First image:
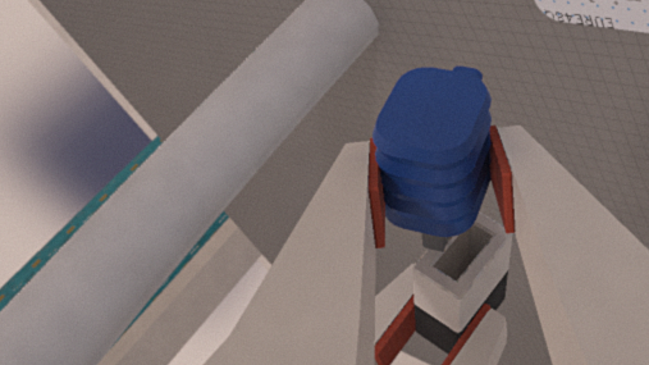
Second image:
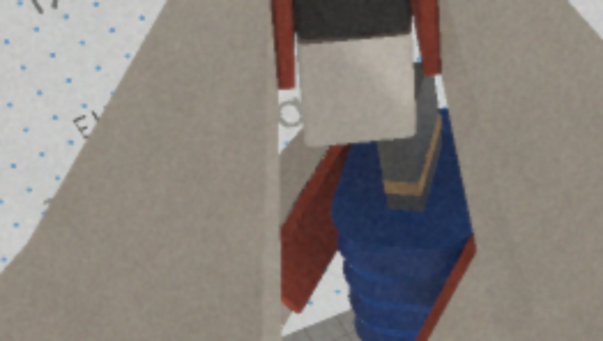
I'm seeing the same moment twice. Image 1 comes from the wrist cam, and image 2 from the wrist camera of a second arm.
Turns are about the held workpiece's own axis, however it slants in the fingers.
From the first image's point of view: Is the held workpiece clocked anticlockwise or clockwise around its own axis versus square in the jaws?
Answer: Clockwise
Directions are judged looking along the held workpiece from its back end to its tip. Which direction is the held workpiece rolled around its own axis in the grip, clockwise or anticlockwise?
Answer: Clockwise
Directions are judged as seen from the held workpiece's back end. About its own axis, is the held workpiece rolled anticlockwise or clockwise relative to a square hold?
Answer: Clockwise
